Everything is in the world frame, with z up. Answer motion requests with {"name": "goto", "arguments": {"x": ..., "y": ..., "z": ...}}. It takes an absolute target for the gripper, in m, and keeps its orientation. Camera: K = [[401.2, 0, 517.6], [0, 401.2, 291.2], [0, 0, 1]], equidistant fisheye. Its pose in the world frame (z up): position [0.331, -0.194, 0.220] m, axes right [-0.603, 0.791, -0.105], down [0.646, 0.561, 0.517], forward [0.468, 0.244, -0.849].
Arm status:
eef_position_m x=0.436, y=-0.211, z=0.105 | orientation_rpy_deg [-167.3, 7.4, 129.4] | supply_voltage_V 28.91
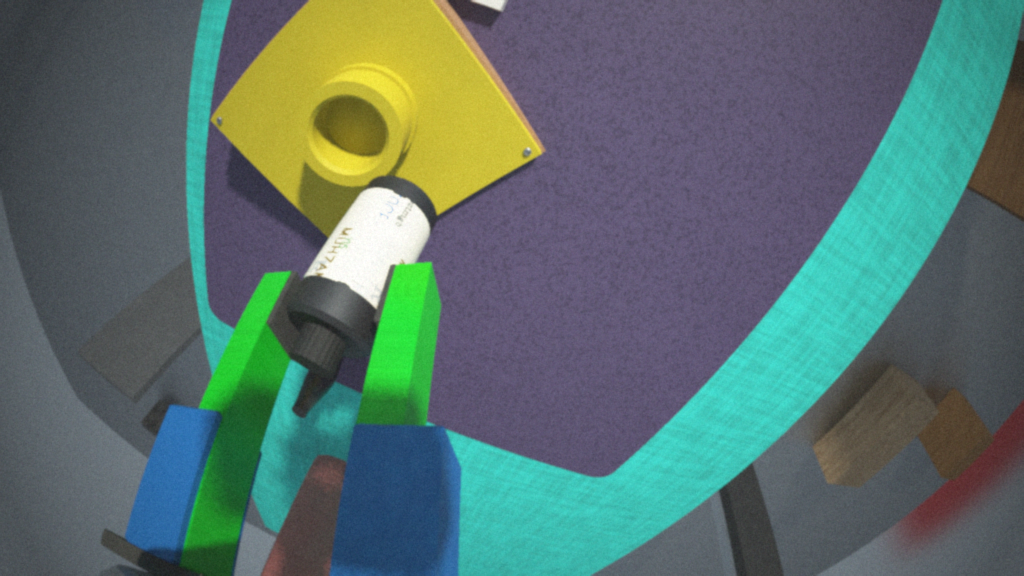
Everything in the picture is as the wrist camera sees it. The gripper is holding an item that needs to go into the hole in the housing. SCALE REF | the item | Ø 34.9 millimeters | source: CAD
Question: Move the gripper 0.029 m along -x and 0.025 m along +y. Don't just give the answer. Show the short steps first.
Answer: Now at x=0.436, y=-0.211, z=0.105
Move by x=-0.029, y=0.025, z=0.000
x: 0.436 - 0.029 = 0.407
y: -0.211 + 0.025 = -0.186
z: 0.105 + 0.000 = 0.105
Final answer: {"name": "goto", "arguments": {"x": 0.407, "y": -0.186, "z": 0.105}}
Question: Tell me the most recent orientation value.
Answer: [-167.3, 7.4, 129.4]
